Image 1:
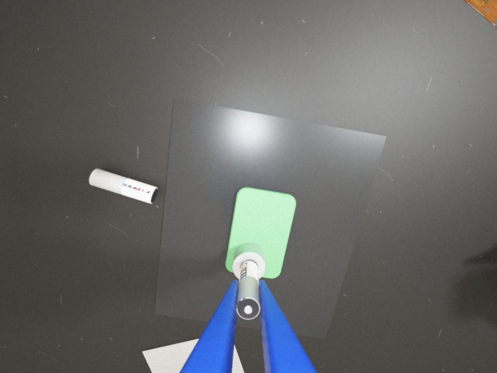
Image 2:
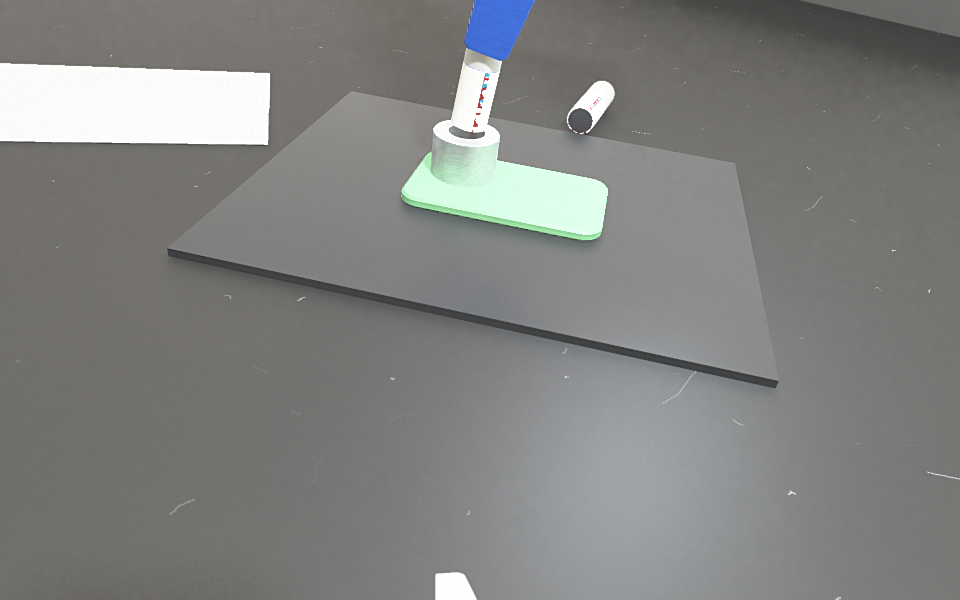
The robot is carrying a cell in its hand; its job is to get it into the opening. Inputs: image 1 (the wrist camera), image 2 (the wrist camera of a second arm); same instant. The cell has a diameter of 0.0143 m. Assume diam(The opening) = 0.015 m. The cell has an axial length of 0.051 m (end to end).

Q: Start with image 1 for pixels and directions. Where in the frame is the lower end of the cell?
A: (249, 269)

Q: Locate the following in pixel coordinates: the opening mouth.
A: (249, 267)

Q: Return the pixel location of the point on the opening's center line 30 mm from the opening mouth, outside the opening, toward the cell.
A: (248, 292)

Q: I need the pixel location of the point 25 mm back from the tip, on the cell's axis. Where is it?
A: (248, 286)

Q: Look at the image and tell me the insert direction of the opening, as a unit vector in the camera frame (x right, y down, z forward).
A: [0.00, -0.24, 0.97]

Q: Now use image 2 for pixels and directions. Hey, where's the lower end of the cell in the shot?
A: (468, 125)

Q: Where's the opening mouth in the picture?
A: (466, 131)

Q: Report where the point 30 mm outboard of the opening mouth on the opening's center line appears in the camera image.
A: (474, 56)

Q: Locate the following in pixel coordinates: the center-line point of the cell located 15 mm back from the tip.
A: (476, 89)

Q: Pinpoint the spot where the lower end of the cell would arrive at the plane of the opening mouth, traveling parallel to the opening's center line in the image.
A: (467, 131)

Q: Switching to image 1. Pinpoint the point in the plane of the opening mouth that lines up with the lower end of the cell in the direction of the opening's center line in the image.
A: (249, 267)

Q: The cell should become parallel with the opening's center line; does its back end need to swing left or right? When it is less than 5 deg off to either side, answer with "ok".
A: ok

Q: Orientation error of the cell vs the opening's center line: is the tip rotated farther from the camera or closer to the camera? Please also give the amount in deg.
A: 7 deg farther

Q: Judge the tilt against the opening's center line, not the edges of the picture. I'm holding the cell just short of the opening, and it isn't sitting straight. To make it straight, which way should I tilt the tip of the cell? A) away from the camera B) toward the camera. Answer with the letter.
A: B

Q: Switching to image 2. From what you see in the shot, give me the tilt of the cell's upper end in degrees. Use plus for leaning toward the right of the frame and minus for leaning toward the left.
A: 7°

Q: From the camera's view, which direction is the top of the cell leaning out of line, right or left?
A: Right
